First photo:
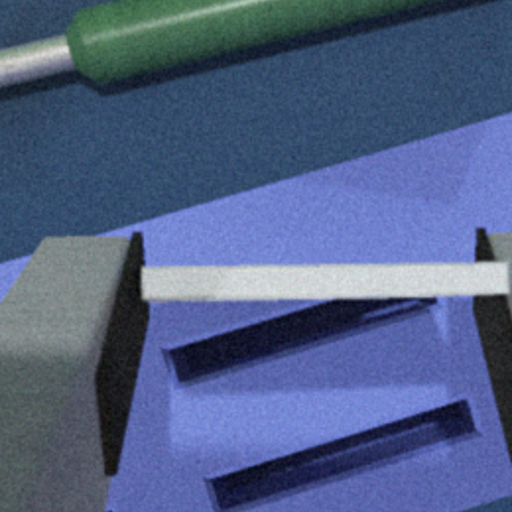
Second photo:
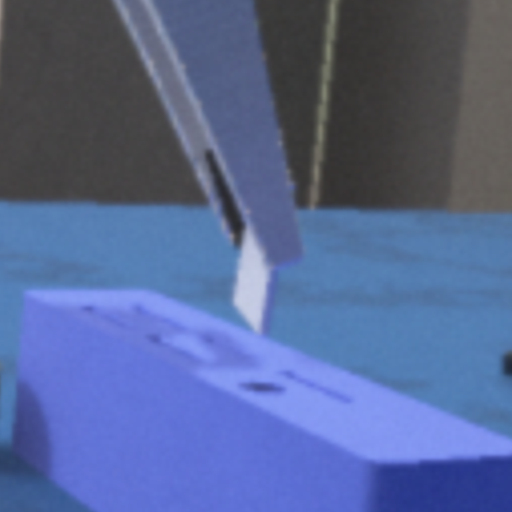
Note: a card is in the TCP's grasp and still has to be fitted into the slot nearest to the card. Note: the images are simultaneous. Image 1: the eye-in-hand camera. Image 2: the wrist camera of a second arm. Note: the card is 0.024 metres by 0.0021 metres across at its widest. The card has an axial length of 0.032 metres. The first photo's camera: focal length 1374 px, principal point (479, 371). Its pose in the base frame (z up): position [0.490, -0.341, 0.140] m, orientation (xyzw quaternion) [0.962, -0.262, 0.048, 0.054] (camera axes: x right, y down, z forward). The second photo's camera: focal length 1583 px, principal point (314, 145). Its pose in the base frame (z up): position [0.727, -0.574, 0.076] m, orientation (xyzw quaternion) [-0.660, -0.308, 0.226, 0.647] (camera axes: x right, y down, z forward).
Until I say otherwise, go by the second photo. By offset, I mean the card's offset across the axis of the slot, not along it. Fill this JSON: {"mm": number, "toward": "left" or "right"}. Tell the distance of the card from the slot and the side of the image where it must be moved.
{"mm": 3.4, "toward": "left"}

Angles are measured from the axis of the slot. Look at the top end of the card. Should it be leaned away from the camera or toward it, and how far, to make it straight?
Away from the camera, 5.0 degrees

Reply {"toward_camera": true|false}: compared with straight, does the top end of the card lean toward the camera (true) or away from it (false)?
{"toward_camera": true}

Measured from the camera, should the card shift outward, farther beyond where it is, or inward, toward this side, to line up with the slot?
Inward

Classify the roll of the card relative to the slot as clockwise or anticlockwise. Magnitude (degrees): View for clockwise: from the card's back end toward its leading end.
16.0° clockwise

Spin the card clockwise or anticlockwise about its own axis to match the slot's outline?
Anticlockwise
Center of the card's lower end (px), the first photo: (290, 287)
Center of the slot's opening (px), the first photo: (304, 326)
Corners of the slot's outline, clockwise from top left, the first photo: (167, 350), (428, 270), (438, 303), (178, 383)
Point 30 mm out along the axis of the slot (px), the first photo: (302, 346)
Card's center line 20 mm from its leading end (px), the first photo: (313, 283)
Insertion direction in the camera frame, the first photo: [-0.12, -0.08, 0.99]
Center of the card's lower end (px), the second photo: (250, 319)
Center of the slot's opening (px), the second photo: (231, 347)
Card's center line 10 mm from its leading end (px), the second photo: (257, 273)
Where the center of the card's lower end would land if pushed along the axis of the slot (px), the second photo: (247, 347)
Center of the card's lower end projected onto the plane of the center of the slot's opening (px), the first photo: (291, 286)

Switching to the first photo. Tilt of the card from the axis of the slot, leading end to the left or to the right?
Left

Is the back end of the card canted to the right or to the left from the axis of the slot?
Right
